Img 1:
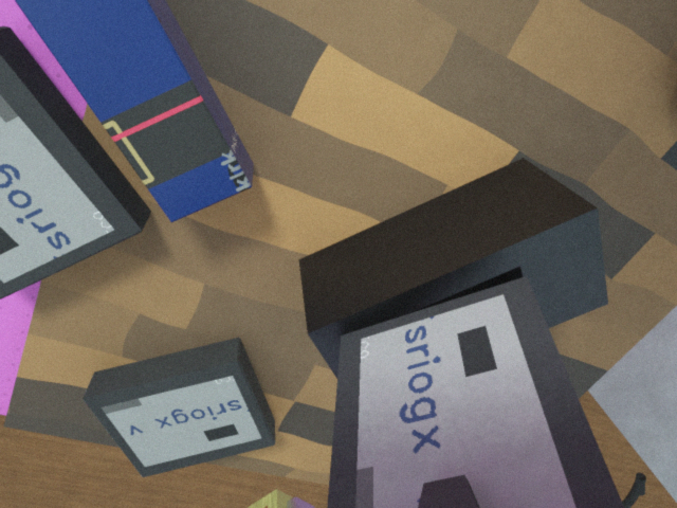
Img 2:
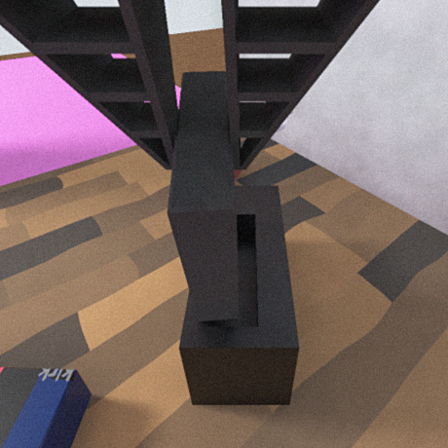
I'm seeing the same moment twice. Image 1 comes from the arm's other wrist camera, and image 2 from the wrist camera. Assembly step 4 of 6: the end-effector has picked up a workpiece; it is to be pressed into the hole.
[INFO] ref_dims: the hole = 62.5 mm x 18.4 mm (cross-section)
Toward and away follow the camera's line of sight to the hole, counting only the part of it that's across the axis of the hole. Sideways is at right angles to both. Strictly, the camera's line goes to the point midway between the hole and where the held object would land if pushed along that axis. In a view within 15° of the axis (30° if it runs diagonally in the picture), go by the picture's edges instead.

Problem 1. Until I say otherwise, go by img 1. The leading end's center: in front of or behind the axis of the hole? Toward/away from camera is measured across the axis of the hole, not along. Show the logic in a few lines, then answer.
Img 1: leading end at x=435, y=321, hole at x=436, y=324
Img 2: leading end at x=217, y=250, hole at x=235, y=260
Let g be the gap along the axis, d the offset away from img 1's camera, and s the offset to the right in img 1
s ≈ 0.1 mm
In img 1 it looks -0.8 mm out along the axis: 0.71 g + 0.71 d = -0.8
In img 2 it looks -7.7 mm across the axis (right is positive): 1.0 d + 0.01 s = -7.7
Solving: g = 6.6 mm, d = -7.7 mm
Final answer: in front
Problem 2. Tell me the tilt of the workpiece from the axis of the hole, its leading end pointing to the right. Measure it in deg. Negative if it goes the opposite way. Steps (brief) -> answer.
Leading end at x=435, y=321
30 mm back along its center line: x=448, y=406
If it were straight, that would be at x=473, y=397
The difference has a component of 26.5 px to the left
At about 3.92 px/mm, that's 26.5 / 3.92 = 6.8 mm
Its back end leans asin(6.8 / 30) = 13° that way, so its leading end points to the right
Final answer: 13
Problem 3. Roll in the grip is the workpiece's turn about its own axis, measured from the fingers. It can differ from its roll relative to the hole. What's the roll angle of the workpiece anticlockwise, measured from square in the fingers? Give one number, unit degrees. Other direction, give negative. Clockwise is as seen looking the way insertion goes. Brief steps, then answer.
Across its leading end, its midline runs from x=353, y=347 to x=529, y=293
Square in the fingers, that would run from x=350, y=342 to x=531, y=298
So it's rolled about 5° anticlockwise
Final answer: 5
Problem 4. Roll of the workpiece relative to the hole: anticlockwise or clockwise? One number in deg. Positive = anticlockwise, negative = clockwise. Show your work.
Across its leading end, its midline runs from x=353, y=347 to x=529, y=293
Matched to the hole, that would run from x=350, y=342 to x=531, y=298
So it's rolled about 5° anticlockwise
Final answer: 5
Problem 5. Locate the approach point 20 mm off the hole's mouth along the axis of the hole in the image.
x=458, y=368
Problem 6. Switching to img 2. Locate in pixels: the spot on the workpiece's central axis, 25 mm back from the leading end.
x=213, y=215
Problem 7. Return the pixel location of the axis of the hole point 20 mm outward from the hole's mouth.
x=234, y=226
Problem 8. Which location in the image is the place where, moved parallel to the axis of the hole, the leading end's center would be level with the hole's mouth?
x=218, y=260
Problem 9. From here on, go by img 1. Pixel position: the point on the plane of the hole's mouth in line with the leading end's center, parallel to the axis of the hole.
x=429, y=308
